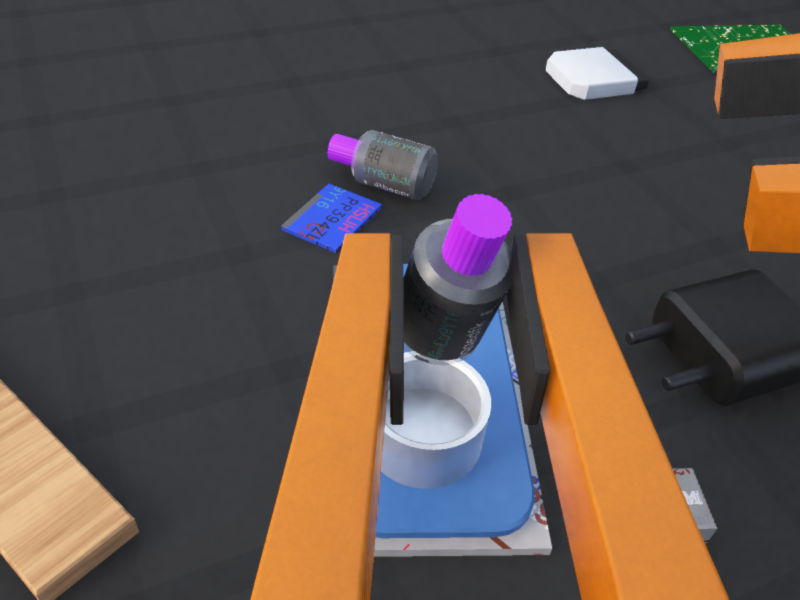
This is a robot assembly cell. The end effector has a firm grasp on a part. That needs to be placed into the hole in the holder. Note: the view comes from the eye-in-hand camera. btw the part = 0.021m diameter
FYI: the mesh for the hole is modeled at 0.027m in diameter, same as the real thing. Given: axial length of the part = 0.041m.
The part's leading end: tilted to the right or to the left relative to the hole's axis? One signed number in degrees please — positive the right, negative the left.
-9

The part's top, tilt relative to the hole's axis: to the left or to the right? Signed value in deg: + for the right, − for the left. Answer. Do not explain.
9

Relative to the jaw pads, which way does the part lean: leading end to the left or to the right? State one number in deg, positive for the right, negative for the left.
-11

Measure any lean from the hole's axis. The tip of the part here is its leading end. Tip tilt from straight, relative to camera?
12° away from the camera.

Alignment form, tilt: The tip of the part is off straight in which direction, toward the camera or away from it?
The tip is off straight by 12° away from the camera.
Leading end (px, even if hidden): (434, 328)
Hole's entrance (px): (429, 396)
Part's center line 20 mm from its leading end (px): (455, 280)
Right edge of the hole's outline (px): (481, 404)
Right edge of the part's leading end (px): (469, 336)
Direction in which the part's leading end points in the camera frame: [-0.19, 0.54, 0.82]
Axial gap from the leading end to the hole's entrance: 24.7 mm
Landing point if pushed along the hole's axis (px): (425, 395)
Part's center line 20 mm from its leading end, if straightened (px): (443, 263)
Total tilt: 15°
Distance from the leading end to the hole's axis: 1.0 mm
